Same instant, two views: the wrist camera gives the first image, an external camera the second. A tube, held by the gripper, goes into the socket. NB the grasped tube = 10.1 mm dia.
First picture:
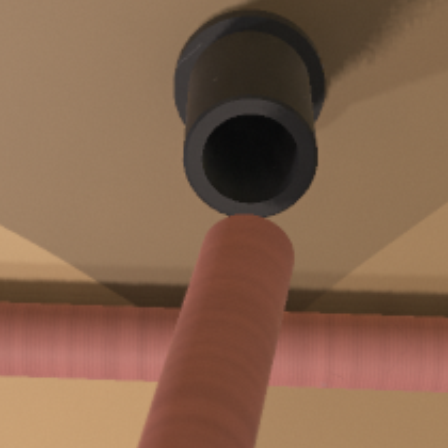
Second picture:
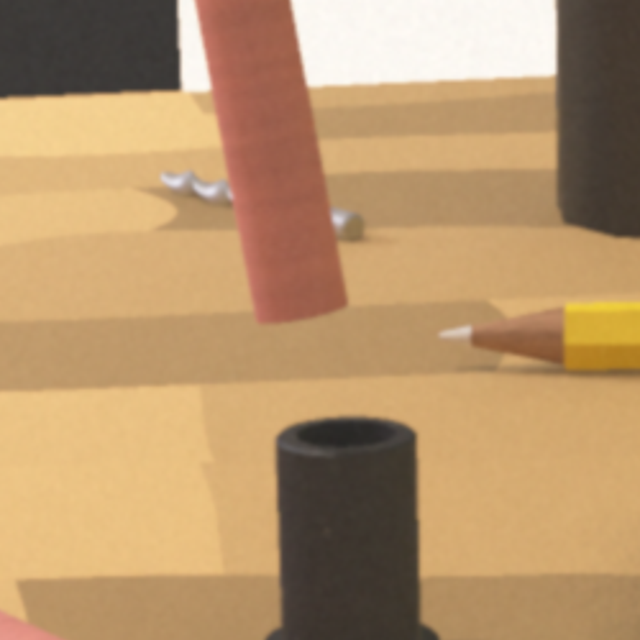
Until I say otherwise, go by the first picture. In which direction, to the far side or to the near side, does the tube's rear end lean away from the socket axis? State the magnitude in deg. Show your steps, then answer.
If it were straight, the tube would be seen about 26° from end-on
It's seen about 32° from end-on
Its rear end leans 32 - 26 = 6° to the far side, so its tip points to the near side
Answer: far side, 6 deg
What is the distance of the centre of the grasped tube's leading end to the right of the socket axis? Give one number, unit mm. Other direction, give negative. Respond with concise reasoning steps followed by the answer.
Tip at [248, 255], socket at [250, 159]
Gap along the axis ≈ 14.5 mm
Pushed straight in, it lands at [247, 201]
Its miss has a component of 3.6 px left
Scale that way ≈ 8.66 px/mm
Offset = 3.6 / 8.66 = 0.4 mm
Answer: -0.4
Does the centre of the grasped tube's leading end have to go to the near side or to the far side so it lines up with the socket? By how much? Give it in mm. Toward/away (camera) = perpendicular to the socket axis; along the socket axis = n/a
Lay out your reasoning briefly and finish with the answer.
The first picture: tip at [248, 255], socket at [250, 159]
The second picture: tip at [302, 312], socket at [345, 433]
Let g be the gap along the axis, d the offset away from the first picture's camera, and s the offset to the right in the first picture
s ≈ -0.4 mm
In the first picture it looks 10.4 mm out along the axis: 0.38 g + 0.93 d = 10.4
In the second picture it looks 13.2 mm out along the axis: 0.96 g - 0.17 d - 0.2 s = 13.2
Solving: g = 14.6 mm, d = 5.2 mm
Answer: near side, 5.2 mm
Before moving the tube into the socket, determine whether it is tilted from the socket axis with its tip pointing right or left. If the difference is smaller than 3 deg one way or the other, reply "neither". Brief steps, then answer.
Tip at [248, 255]
30 mm back along its center line: [203, 420]
If it were straight, that would be at [249, 398]
The difference has a component of 46.3 px left
At about 10.98 px/mm, that's 46.3 / 10.98 = 4.2 mm
Its rear end leans asin(4.2 / 30) = 8° that way, so its tip points right
Answer: right
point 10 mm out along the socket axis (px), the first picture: [250, 193]
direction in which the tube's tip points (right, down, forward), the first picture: [0.20, -0.46, 0.86]
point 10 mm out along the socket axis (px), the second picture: [343, 344]
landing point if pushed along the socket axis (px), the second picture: [306, 442]
